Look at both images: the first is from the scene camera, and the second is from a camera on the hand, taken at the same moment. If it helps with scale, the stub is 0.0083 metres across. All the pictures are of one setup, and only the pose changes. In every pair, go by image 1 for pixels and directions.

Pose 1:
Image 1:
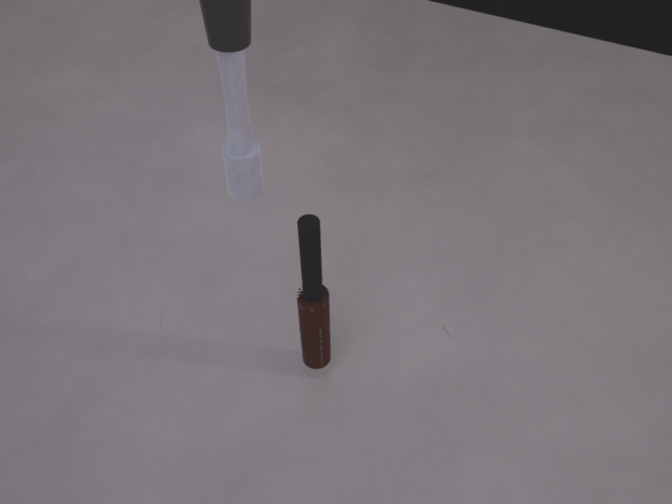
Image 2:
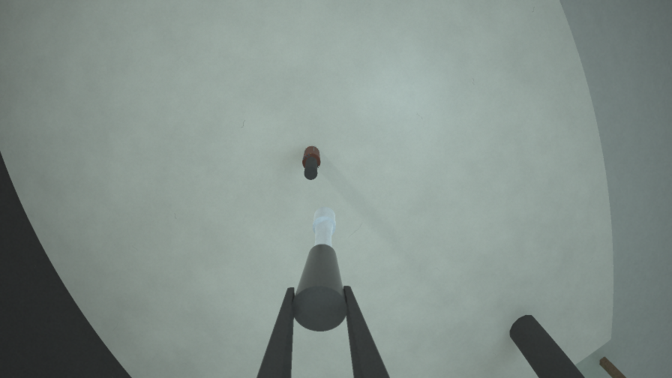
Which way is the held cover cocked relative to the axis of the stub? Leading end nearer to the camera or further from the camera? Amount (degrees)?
2° nearer

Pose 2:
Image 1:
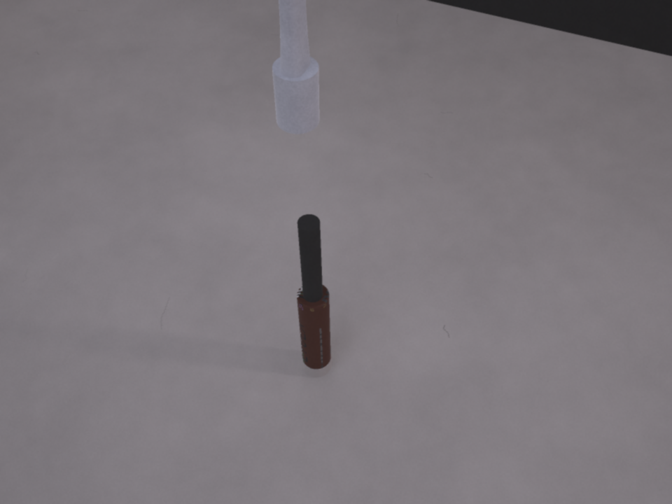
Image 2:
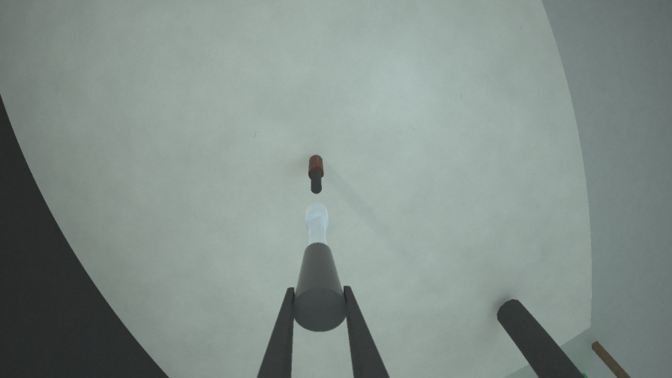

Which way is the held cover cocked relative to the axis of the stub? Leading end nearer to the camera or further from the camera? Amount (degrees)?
1° further
